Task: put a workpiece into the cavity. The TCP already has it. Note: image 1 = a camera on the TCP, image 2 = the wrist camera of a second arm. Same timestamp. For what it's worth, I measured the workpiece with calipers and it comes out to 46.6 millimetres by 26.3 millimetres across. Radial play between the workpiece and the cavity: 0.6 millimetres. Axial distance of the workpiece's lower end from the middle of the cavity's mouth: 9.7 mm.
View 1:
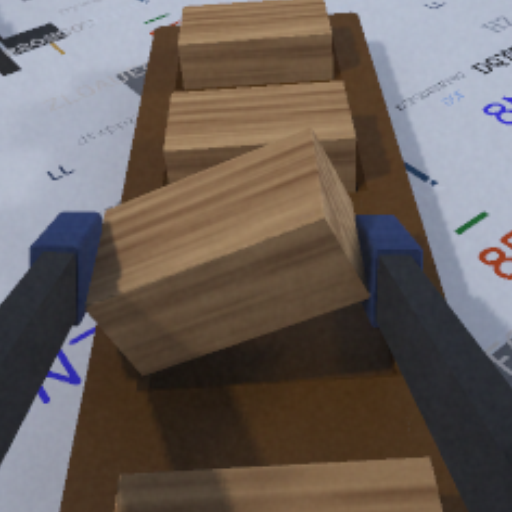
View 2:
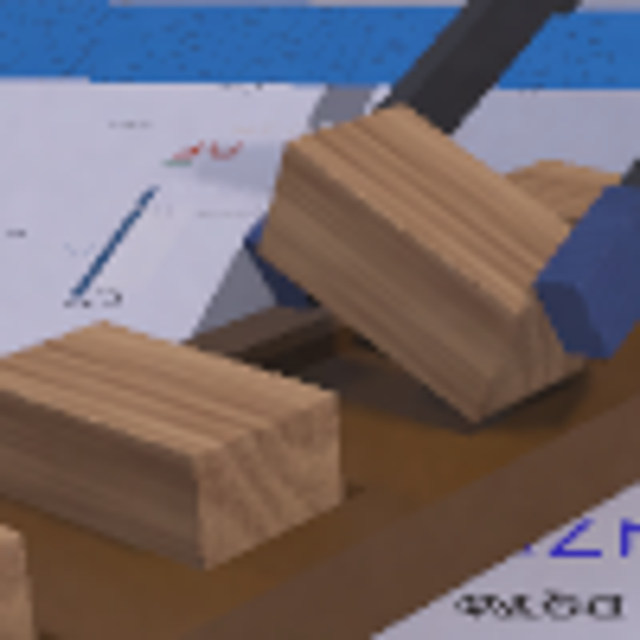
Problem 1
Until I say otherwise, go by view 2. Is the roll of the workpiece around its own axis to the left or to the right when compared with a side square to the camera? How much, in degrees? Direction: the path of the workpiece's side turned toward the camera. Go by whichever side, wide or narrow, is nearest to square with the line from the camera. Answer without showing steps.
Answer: 32 deg left
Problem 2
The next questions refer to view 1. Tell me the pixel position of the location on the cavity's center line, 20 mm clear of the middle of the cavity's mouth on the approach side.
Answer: (263, 246)
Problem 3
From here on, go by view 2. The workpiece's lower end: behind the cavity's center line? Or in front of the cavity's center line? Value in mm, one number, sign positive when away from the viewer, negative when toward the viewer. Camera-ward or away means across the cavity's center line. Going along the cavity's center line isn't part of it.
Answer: -1.8
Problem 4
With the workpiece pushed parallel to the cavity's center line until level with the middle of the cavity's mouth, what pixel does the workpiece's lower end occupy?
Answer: (421, 370)
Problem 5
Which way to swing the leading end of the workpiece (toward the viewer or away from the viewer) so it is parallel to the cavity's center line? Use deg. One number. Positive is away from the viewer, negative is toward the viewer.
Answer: -15
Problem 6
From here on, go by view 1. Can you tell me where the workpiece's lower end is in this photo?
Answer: (252, 286)
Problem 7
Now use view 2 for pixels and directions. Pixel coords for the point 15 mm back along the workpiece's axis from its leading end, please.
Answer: (444, 234)
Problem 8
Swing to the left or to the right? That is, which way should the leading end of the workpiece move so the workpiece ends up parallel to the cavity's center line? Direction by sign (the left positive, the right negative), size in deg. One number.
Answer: -16
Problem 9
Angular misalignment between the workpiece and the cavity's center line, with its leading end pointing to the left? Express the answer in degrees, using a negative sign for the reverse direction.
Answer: 16
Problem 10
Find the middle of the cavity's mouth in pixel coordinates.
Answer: (407, 366)
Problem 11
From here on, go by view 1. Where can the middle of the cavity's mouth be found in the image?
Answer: (269, 318)
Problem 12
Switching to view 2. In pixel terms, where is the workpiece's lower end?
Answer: (419, 312)
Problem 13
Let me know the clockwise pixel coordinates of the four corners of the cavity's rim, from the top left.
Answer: (238, 358), (354, 311), (578, 375), (468, 430)
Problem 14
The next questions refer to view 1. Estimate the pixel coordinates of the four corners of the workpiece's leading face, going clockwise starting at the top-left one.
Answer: (156, 276), (352, 202), (371, 298), (143, 376)
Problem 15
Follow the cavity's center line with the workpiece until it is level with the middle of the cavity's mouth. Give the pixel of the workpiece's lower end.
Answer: (255, 319)
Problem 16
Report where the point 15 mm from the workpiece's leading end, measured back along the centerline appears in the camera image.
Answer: (217, 235)
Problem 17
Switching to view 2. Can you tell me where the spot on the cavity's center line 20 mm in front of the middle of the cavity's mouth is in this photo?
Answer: (403, 246)
